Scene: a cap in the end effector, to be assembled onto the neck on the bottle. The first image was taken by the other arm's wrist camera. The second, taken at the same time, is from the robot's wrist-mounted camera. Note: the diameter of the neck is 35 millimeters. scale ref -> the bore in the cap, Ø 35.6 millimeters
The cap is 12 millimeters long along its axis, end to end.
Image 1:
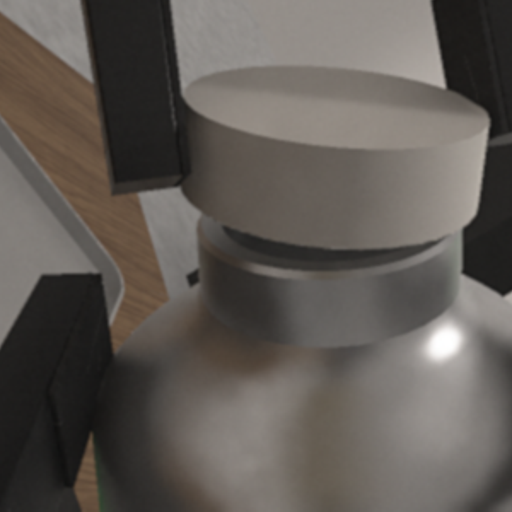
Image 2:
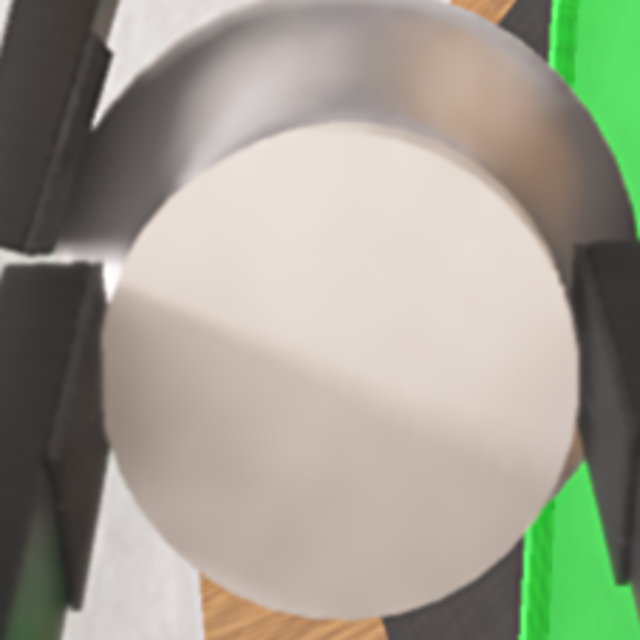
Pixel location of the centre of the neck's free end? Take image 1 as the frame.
(329, 212)

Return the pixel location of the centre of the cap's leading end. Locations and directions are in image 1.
(329, 187)

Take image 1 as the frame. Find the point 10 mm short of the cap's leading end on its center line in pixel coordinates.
(336, 114)

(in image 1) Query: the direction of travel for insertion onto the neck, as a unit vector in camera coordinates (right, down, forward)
[0.01, 0.97, 0.26]

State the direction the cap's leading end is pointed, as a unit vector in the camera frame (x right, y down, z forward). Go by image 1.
[-0.10, 0.97, 0.23]

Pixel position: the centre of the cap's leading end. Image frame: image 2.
(350, 342)

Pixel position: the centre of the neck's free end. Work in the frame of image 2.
(350, 332)

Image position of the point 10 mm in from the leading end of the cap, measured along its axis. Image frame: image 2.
(338, 368)

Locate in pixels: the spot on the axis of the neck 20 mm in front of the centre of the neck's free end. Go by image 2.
(353, 387)

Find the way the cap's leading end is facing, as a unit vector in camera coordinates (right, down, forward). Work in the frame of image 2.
[0.07, 0.04, 1.00]

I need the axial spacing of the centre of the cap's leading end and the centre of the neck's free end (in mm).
3.5

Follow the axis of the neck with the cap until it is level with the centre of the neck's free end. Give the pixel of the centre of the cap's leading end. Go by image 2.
(349, 334)

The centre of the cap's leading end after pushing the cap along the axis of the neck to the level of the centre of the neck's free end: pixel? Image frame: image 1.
(330, 212)

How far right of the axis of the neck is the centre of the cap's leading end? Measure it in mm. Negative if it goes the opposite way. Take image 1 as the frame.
0.1

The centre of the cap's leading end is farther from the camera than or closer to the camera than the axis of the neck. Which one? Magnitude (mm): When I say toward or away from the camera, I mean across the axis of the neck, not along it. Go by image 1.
0.2 mm farther

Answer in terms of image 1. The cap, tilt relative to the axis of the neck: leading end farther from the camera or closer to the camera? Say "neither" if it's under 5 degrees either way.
neither
